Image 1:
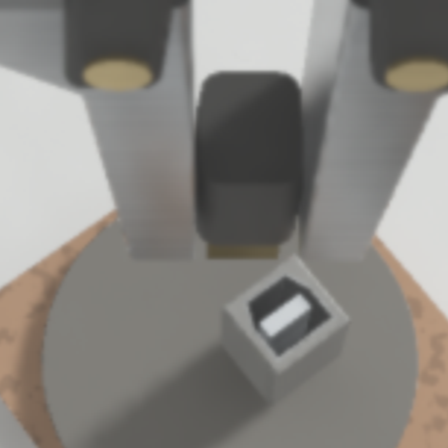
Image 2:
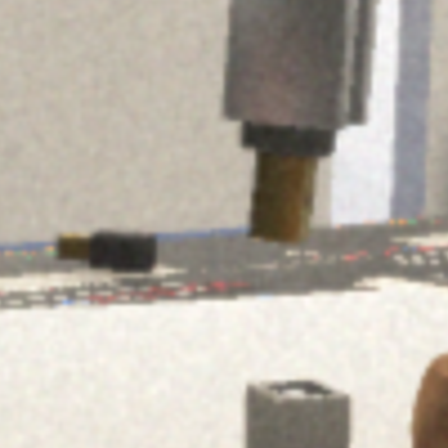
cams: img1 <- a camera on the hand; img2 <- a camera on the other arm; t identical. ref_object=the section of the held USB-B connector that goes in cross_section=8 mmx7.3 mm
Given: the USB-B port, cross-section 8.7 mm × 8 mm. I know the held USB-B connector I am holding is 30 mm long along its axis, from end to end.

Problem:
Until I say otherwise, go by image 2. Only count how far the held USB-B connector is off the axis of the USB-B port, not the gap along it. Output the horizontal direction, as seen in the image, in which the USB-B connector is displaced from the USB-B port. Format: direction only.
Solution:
left
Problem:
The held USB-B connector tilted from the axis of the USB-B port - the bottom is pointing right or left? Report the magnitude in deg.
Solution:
4° left
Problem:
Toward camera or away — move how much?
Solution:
5.3 mm away from the camera.
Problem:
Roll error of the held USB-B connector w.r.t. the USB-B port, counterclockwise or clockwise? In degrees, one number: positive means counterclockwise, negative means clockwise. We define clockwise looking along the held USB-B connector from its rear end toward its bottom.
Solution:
-37
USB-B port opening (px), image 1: x=285, y=313
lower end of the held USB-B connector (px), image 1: x=241, y=228
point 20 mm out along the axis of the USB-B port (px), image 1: x=293, y=255
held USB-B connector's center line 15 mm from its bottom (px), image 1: x=246, y=181
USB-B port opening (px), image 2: x=298, y=388
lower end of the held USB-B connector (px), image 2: x=277, y=239
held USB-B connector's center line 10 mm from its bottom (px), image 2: x=285, y=166
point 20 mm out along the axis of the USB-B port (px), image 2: x=303, y=250
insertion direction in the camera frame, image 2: [-0.04, 1.00, -0.02]
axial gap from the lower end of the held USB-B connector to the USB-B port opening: 22.1 mm
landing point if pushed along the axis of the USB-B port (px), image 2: x=272, y=396
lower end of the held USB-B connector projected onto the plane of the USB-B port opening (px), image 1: x=238, y=295
